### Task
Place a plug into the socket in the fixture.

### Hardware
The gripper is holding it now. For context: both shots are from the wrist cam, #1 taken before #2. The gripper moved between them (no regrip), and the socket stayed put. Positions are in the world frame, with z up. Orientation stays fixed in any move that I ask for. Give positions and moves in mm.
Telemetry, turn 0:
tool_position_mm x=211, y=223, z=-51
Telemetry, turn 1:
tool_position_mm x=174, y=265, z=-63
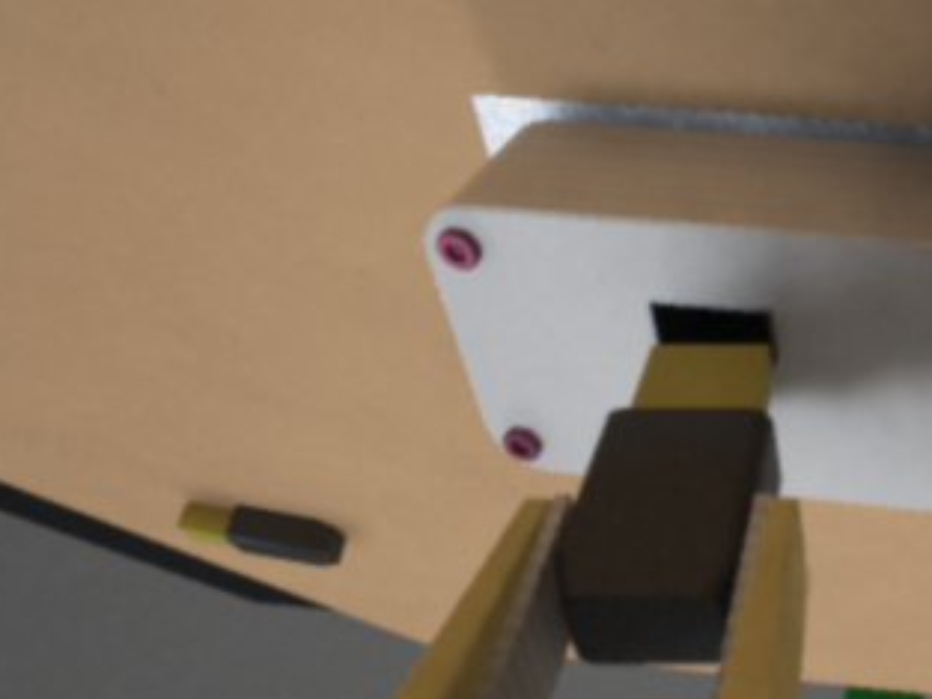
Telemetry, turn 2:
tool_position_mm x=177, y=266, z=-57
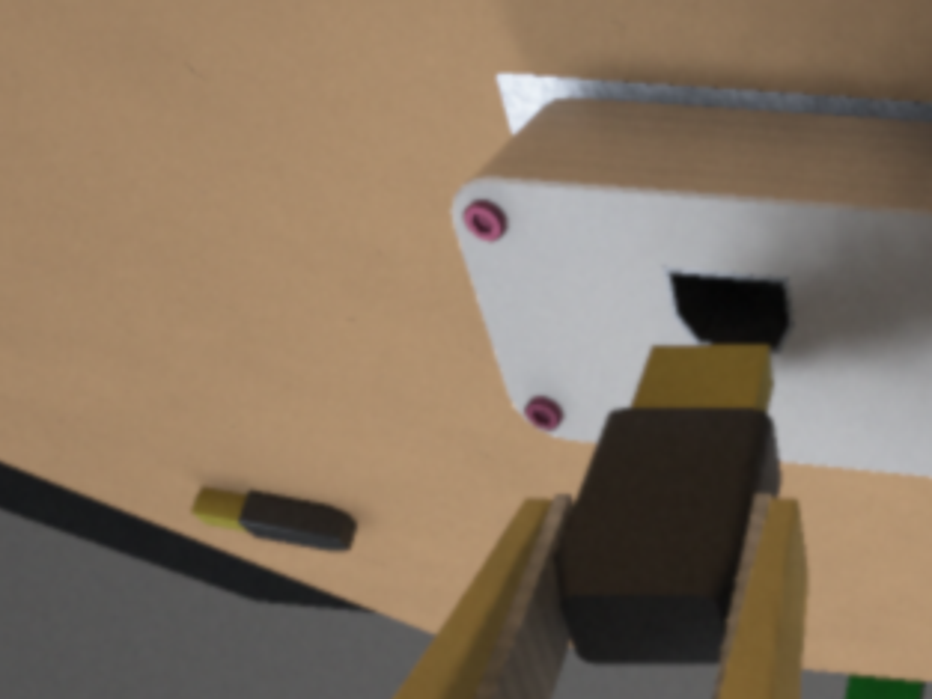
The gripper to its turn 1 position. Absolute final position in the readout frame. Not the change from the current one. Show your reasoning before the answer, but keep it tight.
Now at x=177, y=266, z=-57
Move by x=-3, y=-1, z=-6
x: 177 - 3 = 174
y: 266 - 1 = 265
z: -57 - 6 = -63
So: x=174, y=265, z=-63
